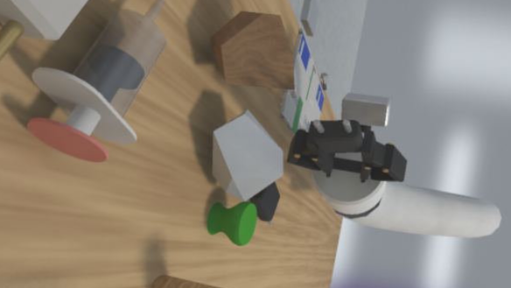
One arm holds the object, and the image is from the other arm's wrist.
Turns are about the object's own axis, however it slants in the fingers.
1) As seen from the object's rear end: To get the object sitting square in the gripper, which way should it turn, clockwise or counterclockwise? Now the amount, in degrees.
10° counterclockwise
